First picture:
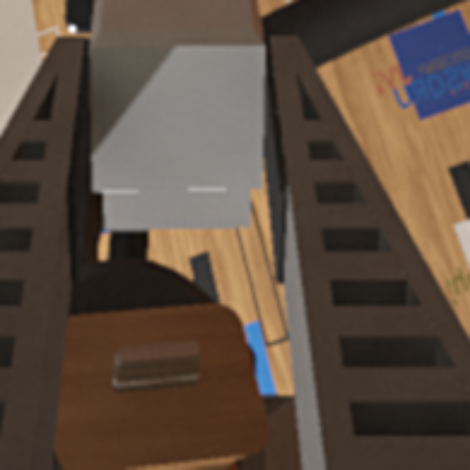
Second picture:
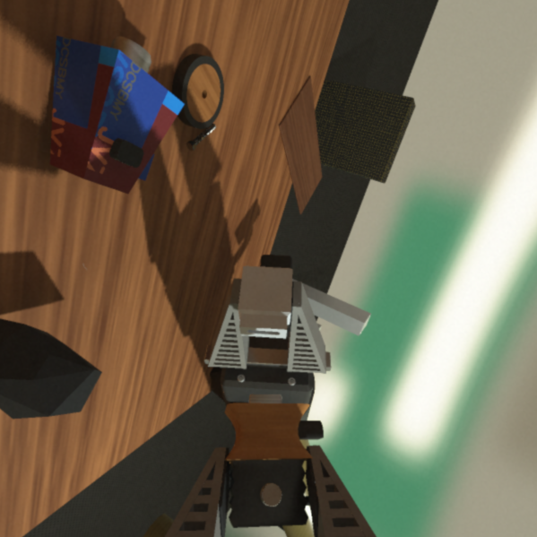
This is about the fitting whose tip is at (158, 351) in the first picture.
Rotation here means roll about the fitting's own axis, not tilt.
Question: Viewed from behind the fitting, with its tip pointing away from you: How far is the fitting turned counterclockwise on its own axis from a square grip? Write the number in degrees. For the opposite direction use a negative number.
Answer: -9
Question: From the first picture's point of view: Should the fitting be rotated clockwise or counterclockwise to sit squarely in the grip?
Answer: Clockwise
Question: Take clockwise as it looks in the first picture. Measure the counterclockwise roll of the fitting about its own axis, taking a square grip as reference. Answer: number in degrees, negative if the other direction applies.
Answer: 9
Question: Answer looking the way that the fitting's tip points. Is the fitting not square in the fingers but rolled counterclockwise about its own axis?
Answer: No
